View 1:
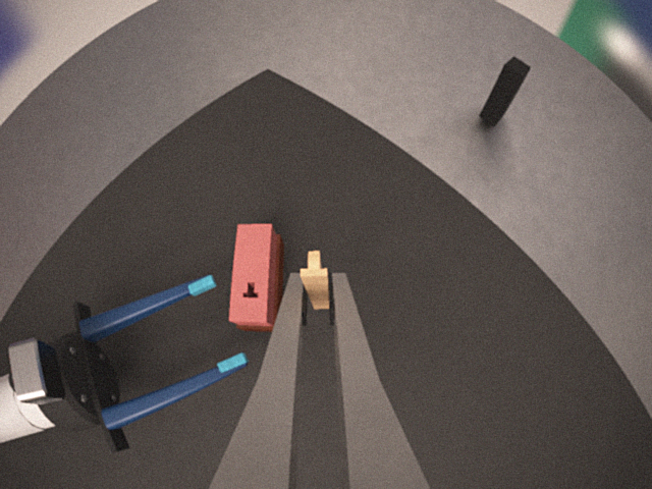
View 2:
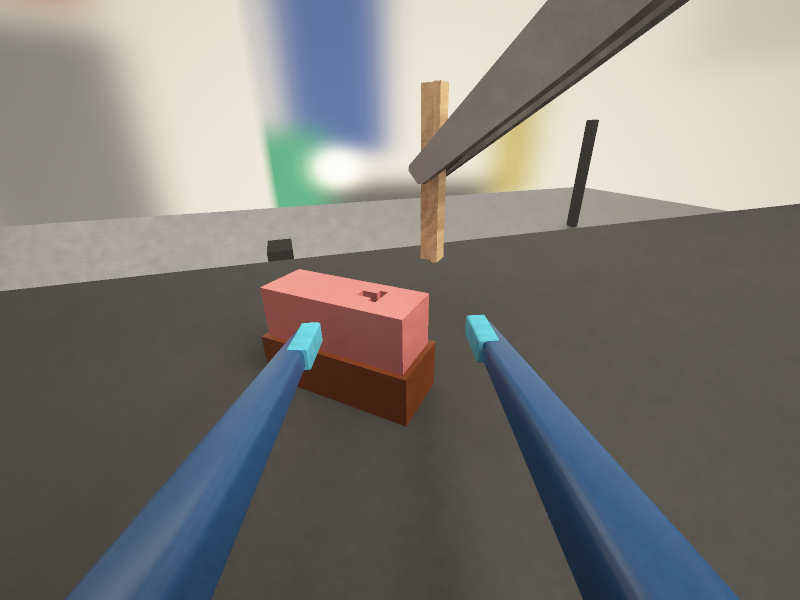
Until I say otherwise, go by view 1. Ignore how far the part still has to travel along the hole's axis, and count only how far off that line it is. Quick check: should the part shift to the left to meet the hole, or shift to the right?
It should shift to the left.
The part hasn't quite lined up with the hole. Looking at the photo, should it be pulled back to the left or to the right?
It should be pulled back to the left.
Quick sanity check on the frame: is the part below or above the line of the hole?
Below
